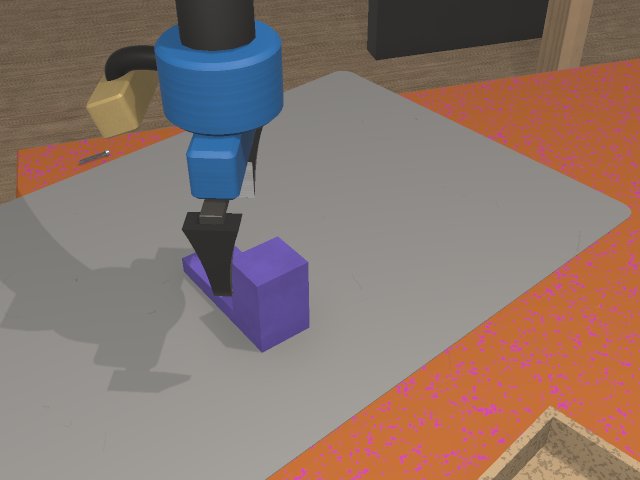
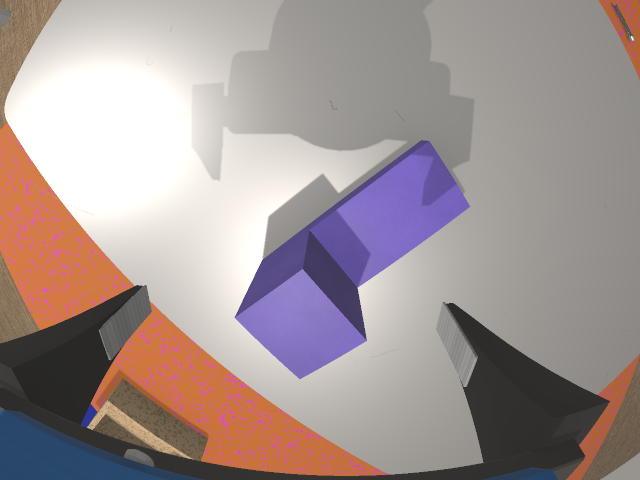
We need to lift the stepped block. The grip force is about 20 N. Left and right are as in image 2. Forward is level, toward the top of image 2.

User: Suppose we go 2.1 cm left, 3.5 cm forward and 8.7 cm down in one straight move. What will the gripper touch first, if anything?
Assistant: The stepped block
